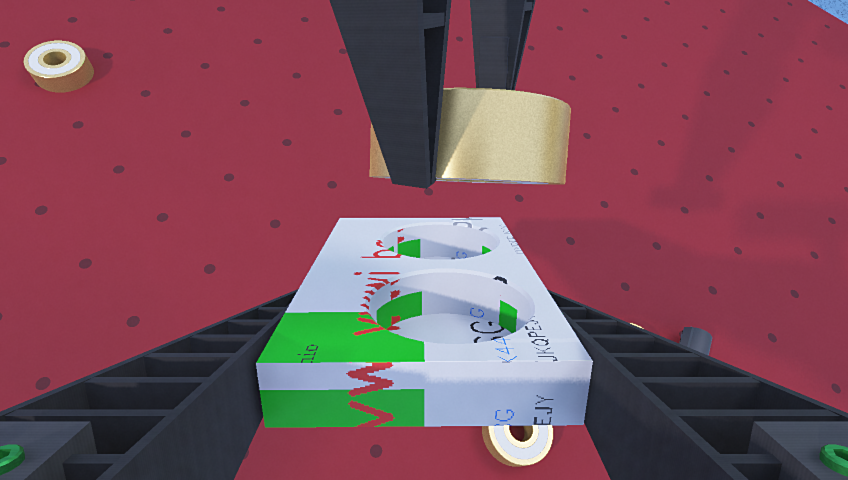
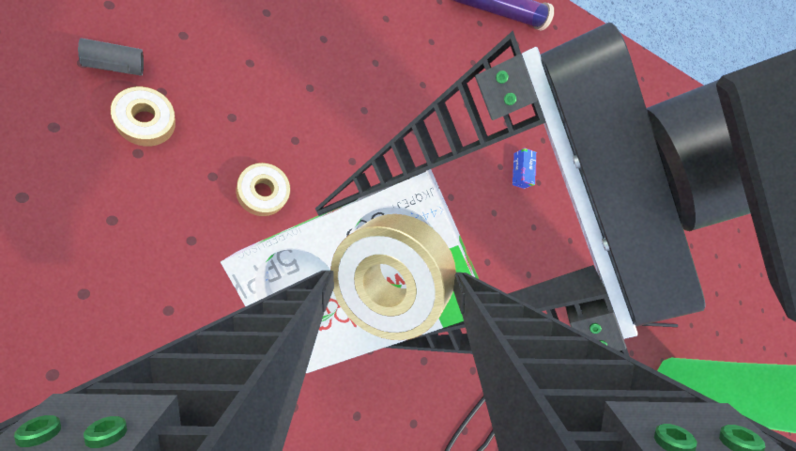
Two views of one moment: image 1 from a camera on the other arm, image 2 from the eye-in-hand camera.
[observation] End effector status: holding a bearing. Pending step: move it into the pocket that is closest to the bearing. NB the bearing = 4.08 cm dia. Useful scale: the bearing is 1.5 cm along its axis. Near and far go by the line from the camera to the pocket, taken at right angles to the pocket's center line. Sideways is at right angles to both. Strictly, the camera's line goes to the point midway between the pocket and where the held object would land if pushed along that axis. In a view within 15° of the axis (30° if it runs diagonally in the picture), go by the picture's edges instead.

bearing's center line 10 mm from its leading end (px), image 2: (389, 280)
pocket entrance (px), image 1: (449, 299)
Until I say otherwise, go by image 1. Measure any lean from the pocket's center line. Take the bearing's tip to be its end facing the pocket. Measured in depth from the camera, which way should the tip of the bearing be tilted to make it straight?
Away from the camera
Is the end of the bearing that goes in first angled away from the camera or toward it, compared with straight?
toward
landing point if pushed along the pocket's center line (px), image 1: (460, 319)
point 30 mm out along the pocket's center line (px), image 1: (451, 185)
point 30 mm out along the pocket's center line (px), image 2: (378, 280)
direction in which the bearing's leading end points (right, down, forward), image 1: [-0.04, 0.99, 0.13]
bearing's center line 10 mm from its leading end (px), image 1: (467, 132)
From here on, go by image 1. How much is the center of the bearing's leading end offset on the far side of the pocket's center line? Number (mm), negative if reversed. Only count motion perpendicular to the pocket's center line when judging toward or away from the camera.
-10.4
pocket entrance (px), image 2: (392, 253)
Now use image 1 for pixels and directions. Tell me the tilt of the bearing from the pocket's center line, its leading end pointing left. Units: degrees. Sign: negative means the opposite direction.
+1.3
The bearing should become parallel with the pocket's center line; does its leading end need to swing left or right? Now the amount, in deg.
right, 1.3°
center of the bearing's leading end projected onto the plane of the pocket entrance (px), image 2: (412, 241)
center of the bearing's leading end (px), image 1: (465, 180)
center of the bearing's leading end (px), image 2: (400, 268)
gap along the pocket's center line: 33.2 mm
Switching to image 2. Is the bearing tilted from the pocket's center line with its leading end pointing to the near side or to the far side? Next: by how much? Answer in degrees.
near side, 7.6°
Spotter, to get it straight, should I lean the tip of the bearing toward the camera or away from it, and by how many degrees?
Away from the camera, 7.6°
